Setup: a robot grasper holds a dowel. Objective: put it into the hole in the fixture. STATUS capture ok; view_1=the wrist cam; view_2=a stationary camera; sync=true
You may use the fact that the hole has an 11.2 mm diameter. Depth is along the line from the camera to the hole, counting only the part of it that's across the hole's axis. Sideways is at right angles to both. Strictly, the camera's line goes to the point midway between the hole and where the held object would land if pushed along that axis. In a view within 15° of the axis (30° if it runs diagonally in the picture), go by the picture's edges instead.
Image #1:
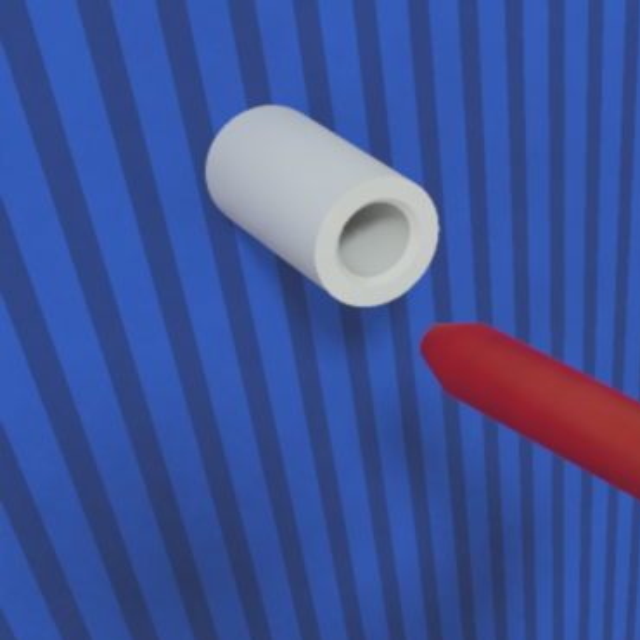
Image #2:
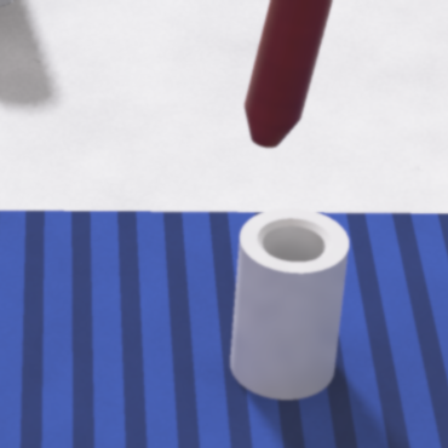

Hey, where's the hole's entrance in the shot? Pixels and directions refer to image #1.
[379, 243]
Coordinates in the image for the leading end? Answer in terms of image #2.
[265, 139]
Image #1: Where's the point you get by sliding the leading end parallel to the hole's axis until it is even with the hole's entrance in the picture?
[336, 269]
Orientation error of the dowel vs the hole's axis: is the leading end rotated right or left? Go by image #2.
Left
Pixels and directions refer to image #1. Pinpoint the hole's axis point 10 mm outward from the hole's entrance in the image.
[422, 272]
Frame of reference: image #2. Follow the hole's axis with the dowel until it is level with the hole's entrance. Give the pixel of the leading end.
[256, 245]
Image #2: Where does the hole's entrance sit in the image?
[294, 239]
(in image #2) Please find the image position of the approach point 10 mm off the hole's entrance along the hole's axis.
[298, 193]
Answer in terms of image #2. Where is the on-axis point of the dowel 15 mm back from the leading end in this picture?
[284, 64]
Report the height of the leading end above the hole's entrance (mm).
22.4
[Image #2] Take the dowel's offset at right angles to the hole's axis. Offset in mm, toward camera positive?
2.7 mm
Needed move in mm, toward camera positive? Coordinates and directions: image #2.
-2.7 mm
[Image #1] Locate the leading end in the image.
[435, 342]
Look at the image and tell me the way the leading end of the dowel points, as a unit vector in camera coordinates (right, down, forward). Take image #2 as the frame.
[-0.15, 0.77, 0.62]
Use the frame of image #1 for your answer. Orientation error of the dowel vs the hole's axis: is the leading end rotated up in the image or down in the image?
Down
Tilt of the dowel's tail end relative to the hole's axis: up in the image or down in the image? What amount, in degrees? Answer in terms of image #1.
6 degrees up
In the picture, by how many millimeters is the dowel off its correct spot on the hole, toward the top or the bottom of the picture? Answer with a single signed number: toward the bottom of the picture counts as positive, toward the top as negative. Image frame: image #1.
+6.4 mm
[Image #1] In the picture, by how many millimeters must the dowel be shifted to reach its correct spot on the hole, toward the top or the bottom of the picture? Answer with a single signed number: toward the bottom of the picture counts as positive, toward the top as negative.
-6.4 mm
